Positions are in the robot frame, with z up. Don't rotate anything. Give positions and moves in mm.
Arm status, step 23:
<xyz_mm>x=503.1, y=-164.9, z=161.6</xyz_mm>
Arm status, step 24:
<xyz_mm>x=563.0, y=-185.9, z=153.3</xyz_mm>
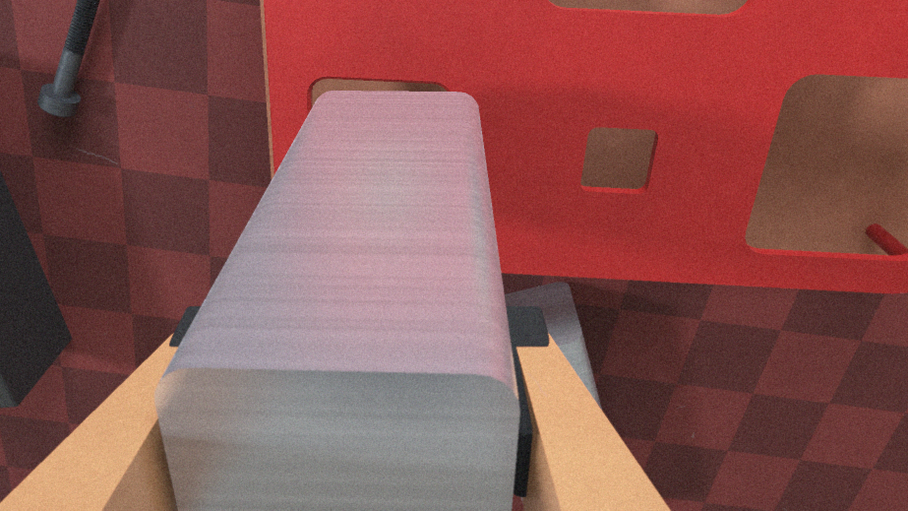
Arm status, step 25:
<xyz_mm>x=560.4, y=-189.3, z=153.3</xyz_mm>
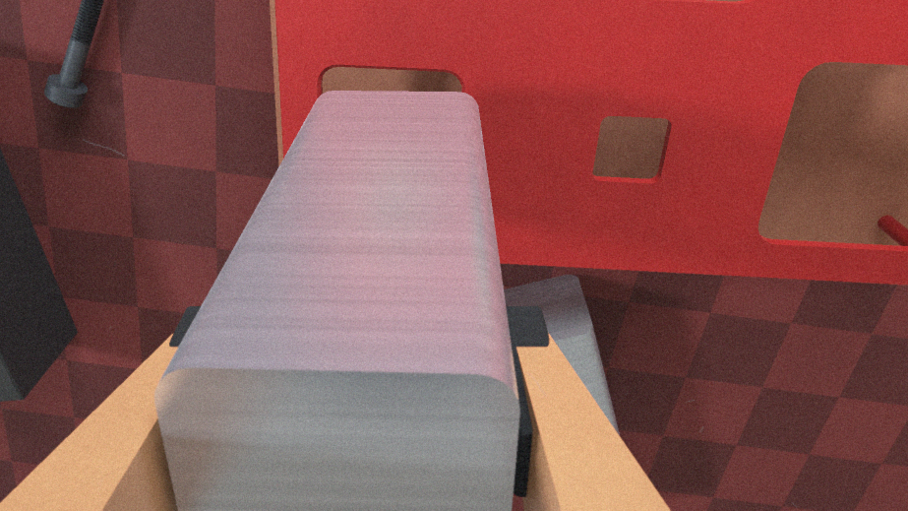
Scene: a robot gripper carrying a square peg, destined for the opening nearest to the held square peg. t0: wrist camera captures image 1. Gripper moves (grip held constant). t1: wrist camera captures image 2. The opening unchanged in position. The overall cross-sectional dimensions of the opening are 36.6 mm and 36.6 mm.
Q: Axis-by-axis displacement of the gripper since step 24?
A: x=-2.6, y=-3.4, z=0.0
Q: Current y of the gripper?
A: -189.3 mm
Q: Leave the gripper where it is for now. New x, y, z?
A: x=560.4, y=-189.3, z=153.3
